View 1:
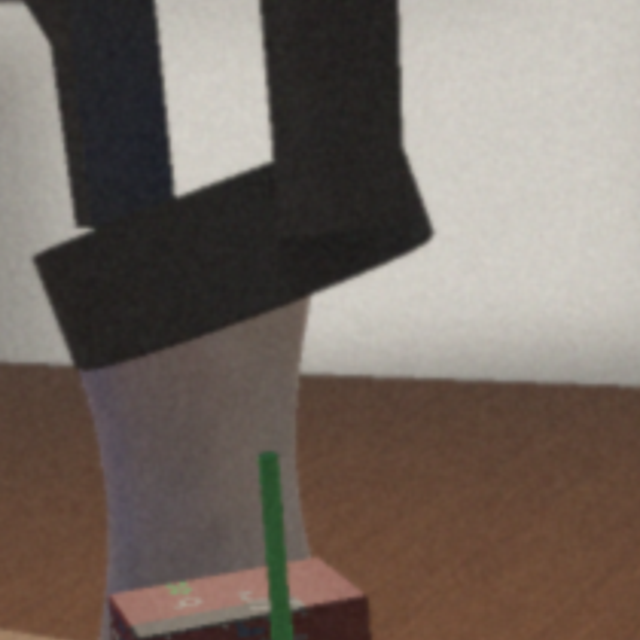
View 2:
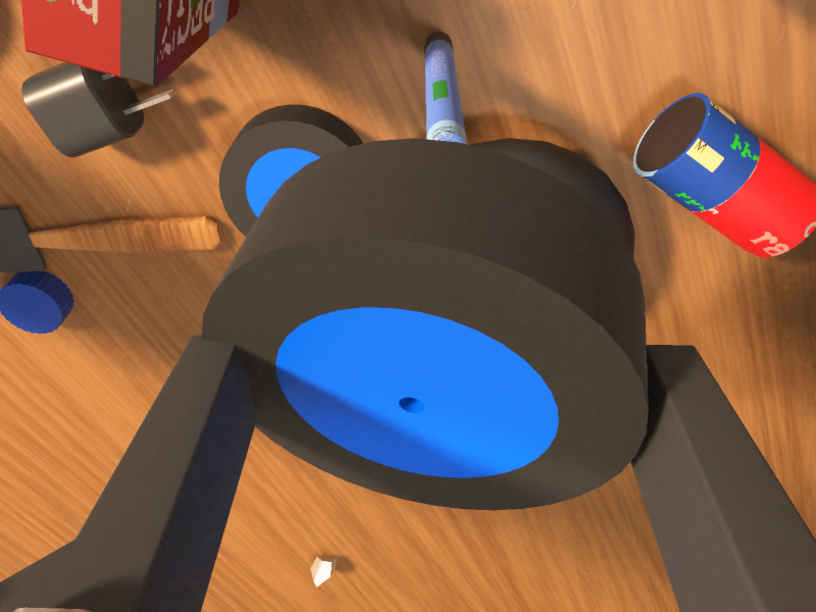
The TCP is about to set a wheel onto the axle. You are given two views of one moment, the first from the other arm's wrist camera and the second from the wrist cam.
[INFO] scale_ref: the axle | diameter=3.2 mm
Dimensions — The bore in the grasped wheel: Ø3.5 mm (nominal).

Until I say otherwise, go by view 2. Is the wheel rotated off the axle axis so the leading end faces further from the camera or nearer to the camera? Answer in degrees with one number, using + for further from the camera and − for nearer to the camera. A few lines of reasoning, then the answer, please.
Leading end at (439, 303)
10 mm back along its center line: (425, 356)
If it were straight, that would be at (440, 348)
The difference has a component of 9.9 px further from the camera
At about 5.61 px/mm, that's 9.9 / 5.61 = 1.8 mm
Its tail end leans asin(1.8 / 10) = 10° that way, so its leading end points nearer to the camera
Answer: -10
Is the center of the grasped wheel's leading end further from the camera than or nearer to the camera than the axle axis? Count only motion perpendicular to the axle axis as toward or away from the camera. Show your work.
View 2: leading end at (439, 303), axle at (455, 240)
View 1: leading end at (255, 303), axle at (268, 453)
Let g be the gap along the axis, d the offset away from view 2's camera, and s the offset to the right in view 2
s ≈ -3.2 mm
In view 2 it looks 9.0 mm out along the axis: 0.51 g + 0.86 d + 0.02 s = 9.0
In view 1 it looks 22.2 mm out along the axis: 0.97 g - 0.15 d - 0.19 s = 22.2
Solving: g = 21.9 mm, d = -2.4 mm
Answer: nearer
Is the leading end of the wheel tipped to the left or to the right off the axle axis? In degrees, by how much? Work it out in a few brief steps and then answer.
Leading end at (439, 303)
10 mm back along its center line: (425, 356)
If it were straight, that would be at (440, 348)
The difference has a component of 16.6 px to the left
At about 7.38 px/mm, that's 16.6 / 7.38 = 2.2 mm
Its tail end leans asin(2.2 / 10) = 13° that way, so its leading end points to the right
Answer: 13 degrees right
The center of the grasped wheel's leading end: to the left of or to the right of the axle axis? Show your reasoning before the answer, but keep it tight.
Leading end at (439, 303), axle at (455, 240)
Gap along the axis ≈ 21.9 mm
Pushed straight on, it lands at (436, 230)
Its miss has a component of 18.0 px to the left
Scale that way ≈ 5.68 px/mm
Offset = 18.0 / 5.68 = 3.2 mm
Answer: left
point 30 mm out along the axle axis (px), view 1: (252, 251)
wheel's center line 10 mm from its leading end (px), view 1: (232, 240)
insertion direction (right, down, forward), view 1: [0.08, 0.98, 0.17]
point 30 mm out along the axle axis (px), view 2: (464, 351)
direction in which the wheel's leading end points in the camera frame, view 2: [0.22, -0.72, 0.65]
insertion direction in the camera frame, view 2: [0.02, -0.59, 0.80]
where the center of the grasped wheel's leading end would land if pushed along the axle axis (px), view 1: (266, 446)
